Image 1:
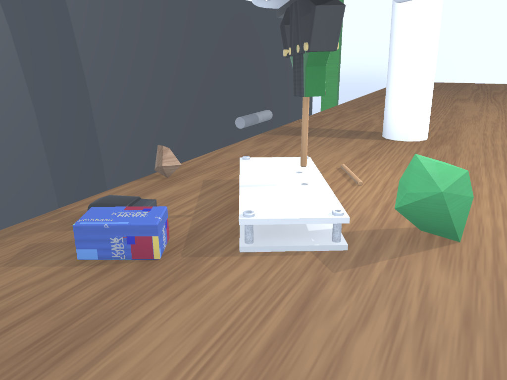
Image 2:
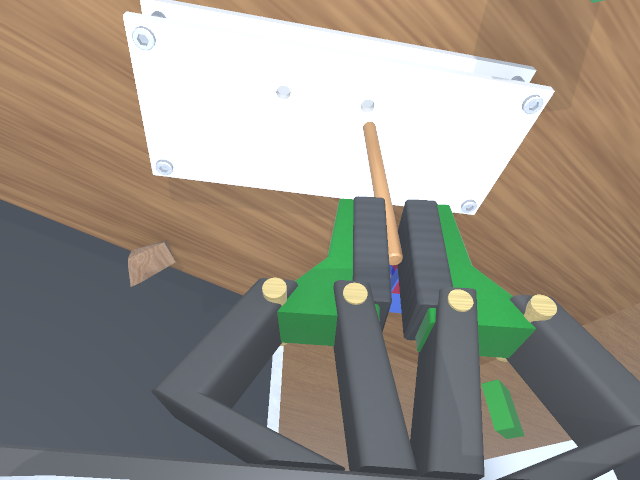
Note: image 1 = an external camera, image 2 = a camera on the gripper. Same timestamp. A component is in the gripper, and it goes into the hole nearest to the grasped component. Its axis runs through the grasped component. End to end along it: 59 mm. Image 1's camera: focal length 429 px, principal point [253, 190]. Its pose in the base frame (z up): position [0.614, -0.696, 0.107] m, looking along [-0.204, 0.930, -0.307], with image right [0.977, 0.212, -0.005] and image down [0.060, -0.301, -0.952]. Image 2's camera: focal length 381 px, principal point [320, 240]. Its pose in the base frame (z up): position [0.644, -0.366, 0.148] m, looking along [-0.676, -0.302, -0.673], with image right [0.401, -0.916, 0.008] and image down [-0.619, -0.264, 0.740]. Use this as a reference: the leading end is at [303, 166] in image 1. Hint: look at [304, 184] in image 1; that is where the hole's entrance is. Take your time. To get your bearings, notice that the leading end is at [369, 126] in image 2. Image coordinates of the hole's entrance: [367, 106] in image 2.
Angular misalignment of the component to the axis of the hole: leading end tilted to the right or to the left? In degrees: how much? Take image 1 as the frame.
0.3 degrees left
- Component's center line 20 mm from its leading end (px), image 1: [304, 137]
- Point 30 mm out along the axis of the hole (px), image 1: [305, 141]
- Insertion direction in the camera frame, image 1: [0.01, 0.95, 0.31]
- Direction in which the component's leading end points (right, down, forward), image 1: [0.00, 0.95, 0.31]
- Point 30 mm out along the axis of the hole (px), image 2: [376, 155]
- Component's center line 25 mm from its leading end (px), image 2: [377, 172]
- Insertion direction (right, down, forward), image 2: [-0.01, -0.74, 0.67]
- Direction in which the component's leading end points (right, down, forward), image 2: [-0.01, -0.74, 0.68]
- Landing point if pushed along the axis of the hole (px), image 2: [365, 107]
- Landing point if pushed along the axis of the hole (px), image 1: [303, 184]
